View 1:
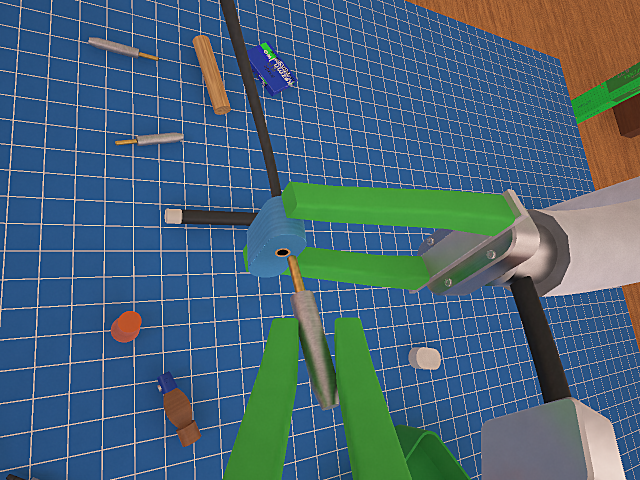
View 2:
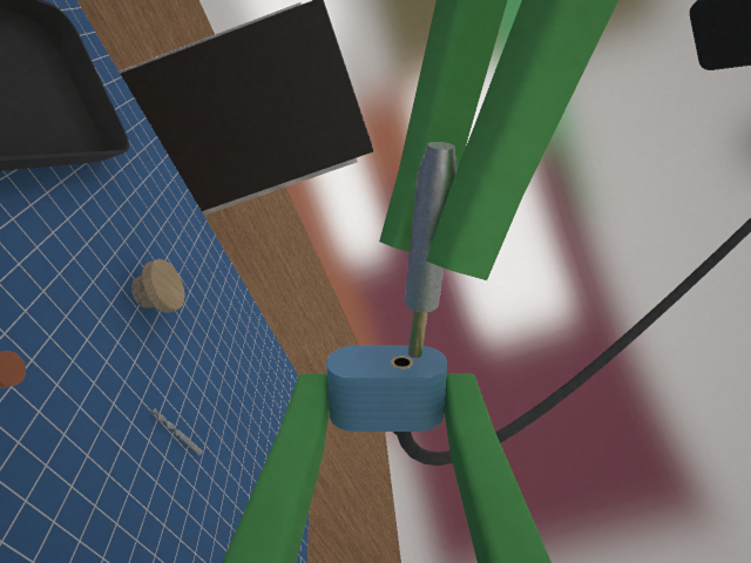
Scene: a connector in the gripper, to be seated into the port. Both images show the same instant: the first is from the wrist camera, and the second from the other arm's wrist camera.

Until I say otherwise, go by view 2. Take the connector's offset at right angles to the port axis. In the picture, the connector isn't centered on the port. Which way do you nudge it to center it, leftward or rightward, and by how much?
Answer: Leftward, 3.6 mm
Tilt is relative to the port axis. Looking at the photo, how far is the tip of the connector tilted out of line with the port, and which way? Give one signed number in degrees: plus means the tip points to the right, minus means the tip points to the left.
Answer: -4°
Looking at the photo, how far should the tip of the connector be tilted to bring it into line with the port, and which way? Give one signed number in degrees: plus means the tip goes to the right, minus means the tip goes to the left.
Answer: 4°
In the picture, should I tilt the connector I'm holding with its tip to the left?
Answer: No
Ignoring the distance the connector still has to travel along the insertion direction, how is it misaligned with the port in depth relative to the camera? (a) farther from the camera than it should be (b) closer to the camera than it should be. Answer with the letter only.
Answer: b
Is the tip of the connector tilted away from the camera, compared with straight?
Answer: Yes
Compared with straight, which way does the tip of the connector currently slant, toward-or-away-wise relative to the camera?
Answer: Away from the camera
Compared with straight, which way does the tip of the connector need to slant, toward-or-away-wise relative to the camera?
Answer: Toward the camera
